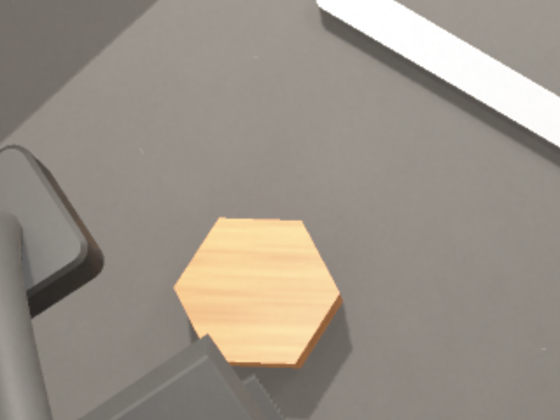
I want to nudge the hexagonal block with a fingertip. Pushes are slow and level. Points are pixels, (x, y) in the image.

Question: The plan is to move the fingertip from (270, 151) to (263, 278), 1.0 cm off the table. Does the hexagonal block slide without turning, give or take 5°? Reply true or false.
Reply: true
